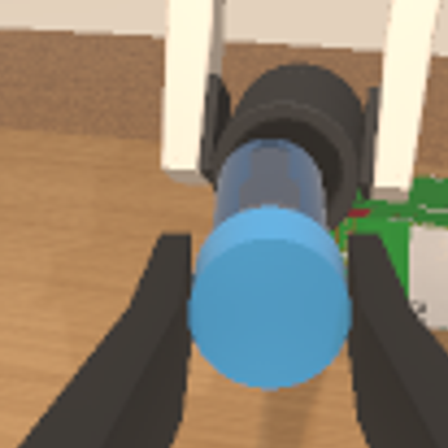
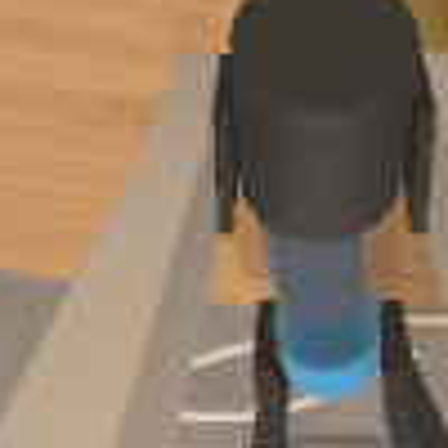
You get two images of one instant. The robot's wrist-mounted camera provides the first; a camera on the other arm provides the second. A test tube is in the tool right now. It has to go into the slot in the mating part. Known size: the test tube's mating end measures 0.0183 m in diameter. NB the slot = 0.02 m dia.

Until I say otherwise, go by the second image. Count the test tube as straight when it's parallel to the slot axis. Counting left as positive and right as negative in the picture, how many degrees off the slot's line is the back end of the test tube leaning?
-5.7°
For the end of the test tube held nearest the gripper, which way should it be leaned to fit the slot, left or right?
left
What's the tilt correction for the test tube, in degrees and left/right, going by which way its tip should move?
5.7° right
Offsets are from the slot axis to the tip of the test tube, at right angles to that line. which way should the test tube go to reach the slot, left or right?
right
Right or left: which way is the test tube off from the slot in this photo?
It's off to the left.
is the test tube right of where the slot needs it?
no
